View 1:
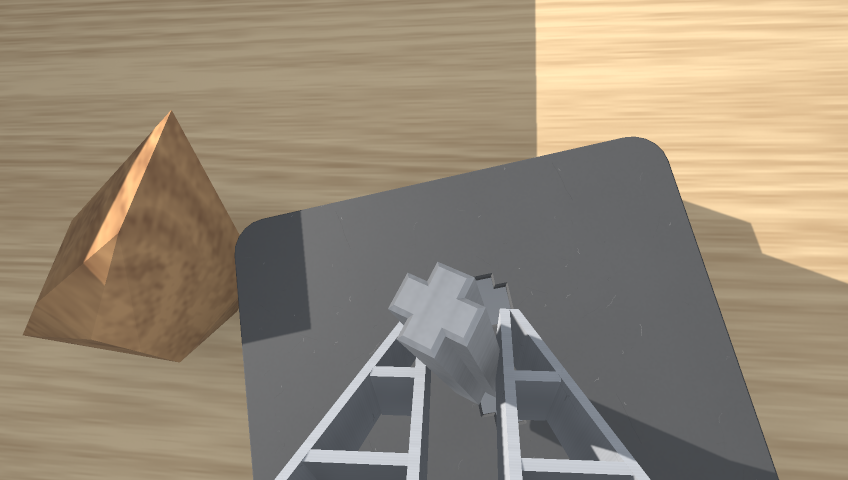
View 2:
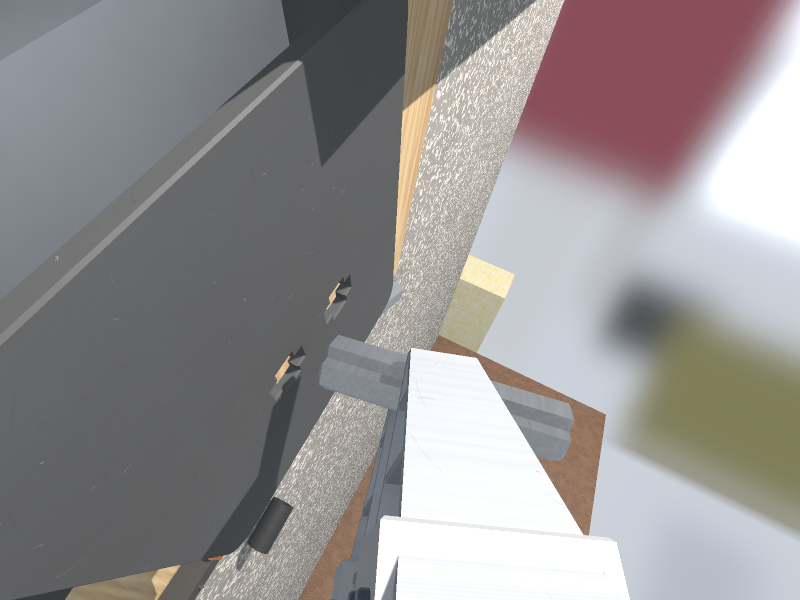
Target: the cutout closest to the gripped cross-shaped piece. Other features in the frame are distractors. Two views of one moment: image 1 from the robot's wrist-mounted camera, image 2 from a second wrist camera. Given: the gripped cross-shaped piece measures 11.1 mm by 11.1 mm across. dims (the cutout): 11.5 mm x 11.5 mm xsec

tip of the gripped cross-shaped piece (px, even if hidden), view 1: (479, 375)
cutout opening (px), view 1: (505, 397)
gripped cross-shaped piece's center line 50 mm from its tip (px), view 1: (438, 311)
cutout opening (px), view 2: (288, 373)
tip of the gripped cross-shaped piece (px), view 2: (328, 360)
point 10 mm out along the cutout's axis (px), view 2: (326, 392)
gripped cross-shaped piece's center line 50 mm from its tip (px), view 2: (552, 429)
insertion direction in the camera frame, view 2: [-0.89, -0.42, 0.18]
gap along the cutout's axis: 7.6 mm
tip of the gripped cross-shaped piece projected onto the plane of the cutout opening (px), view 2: (299, 345)
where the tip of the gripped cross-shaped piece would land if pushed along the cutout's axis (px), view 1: (480, 375)
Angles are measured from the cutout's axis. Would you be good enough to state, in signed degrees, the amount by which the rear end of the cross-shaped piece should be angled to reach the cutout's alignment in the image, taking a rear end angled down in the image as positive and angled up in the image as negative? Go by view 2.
+10°
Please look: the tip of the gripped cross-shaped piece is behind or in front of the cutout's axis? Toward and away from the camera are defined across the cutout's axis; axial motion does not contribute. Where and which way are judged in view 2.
in front
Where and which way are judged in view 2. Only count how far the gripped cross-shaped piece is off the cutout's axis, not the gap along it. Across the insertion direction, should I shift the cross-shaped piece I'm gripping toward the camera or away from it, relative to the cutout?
I should shift it away from the camera.
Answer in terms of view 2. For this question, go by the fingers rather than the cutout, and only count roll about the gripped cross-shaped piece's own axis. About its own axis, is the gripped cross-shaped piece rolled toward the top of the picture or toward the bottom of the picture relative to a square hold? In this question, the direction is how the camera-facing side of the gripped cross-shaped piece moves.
up
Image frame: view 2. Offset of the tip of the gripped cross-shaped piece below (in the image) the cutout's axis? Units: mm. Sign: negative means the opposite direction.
-6.5
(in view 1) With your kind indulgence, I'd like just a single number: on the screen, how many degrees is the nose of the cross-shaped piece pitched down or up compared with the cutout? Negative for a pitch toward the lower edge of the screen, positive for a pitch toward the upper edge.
-9°
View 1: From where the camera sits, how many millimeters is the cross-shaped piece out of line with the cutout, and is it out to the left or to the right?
5.4 mm, to the left
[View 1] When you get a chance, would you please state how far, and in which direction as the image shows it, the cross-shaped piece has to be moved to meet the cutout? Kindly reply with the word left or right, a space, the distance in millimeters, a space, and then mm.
right 5.4 mm
